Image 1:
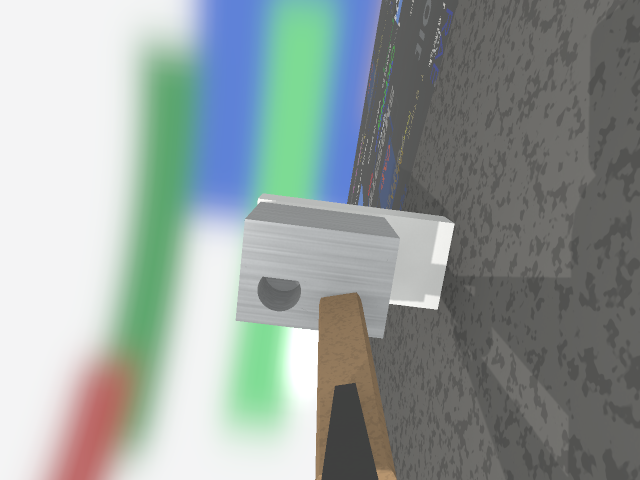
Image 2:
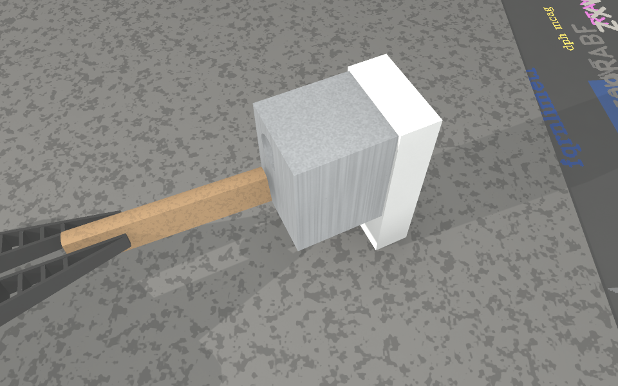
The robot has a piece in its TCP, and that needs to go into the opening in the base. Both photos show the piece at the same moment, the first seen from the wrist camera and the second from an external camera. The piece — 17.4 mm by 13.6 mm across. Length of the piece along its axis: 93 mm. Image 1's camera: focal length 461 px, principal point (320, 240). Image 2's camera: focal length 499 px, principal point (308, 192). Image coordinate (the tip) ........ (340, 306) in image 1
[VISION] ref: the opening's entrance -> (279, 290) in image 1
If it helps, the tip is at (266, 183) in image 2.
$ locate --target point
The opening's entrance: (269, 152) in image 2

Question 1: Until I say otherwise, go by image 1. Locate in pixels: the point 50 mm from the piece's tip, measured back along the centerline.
(346, 374)

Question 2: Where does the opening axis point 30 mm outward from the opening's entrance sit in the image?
(271, 320)

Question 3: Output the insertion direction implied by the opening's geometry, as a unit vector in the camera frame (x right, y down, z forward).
[0.00, -0.23, 0.97]

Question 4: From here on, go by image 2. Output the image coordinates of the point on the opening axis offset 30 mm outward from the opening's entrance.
(204, 176)

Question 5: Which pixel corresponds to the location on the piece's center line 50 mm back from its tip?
(164, 217)

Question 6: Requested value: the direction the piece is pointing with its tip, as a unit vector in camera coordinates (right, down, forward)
[0.92, -0.32, 0.21]

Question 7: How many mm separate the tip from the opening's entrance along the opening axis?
2.3 mm

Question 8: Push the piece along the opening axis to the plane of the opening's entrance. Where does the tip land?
(270, 182)

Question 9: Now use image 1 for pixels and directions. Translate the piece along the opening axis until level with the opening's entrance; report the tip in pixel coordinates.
(340, 304)

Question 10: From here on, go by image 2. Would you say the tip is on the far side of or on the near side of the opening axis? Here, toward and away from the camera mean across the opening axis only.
Far side

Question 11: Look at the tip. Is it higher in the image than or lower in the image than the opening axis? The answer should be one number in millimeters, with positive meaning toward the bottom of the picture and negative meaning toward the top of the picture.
+13.1

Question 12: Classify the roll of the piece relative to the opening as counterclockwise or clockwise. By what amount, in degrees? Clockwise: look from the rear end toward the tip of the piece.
Counterclockwise, 17°

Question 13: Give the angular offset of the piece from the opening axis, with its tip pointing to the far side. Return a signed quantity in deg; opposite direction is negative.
-2

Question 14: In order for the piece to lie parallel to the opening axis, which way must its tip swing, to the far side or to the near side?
Far side

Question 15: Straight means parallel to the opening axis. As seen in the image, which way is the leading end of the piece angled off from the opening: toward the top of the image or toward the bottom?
bottom

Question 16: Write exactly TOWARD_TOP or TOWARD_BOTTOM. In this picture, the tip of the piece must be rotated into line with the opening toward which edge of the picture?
TOWARD_TOP
